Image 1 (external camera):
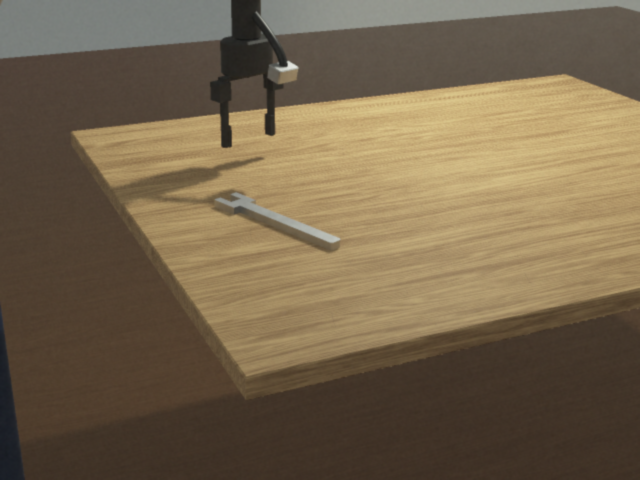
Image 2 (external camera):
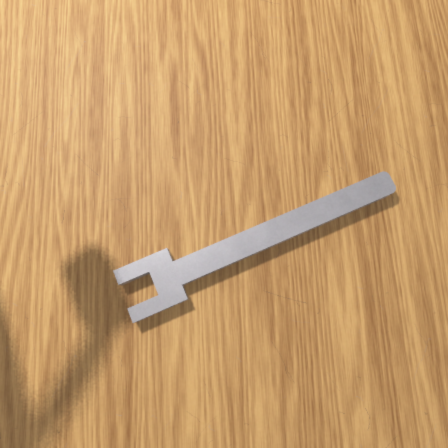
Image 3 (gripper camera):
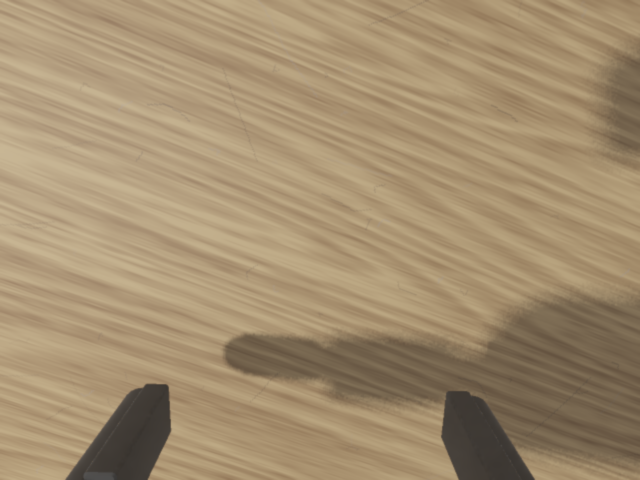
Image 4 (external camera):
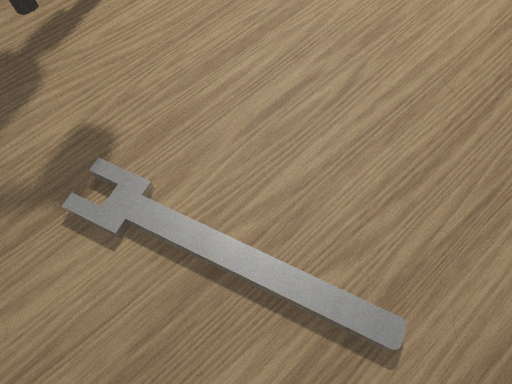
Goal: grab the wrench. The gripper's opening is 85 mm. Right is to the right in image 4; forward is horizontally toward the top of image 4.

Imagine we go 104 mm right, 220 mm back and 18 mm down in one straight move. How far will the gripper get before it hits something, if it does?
All the way
